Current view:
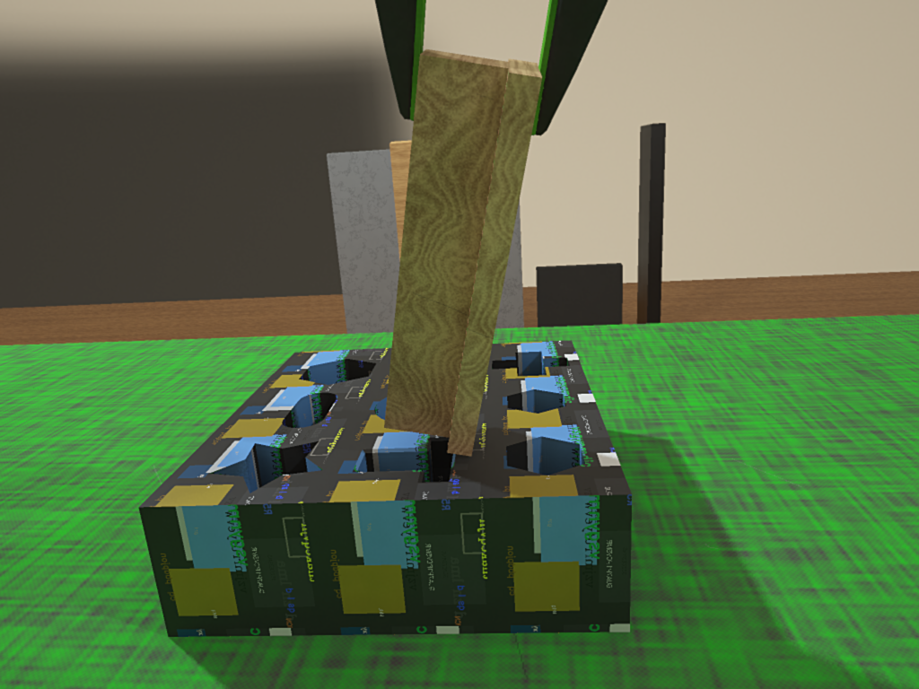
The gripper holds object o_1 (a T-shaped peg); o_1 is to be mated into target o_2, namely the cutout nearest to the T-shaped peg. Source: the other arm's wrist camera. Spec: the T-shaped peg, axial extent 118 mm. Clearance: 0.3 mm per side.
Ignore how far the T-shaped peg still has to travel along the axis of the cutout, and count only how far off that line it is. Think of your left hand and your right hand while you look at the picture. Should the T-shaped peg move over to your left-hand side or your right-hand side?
It should move over to the left-hand side.

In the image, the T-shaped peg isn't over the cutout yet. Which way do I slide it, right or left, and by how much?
Left, 9.4 mm

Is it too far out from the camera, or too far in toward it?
Too far out from the camera, 11.6 mm.

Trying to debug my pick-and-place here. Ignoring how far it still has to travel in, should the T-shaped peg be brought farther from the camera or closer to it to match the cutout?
Closer

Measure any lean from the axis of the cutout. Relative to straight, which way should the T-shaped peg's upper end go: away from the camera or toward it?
Its upper end should go away from the camera.

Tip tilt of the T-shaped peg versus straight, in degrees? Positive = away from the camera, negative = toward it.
+14.8°

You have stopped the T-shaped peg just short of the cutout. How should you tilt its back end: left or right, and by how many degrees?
Left, 9.8°

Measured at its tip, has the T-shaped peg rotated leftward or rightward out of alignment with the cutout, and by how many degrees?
Leftward, 9.8°

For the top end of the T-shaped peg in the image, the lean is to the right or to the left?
right
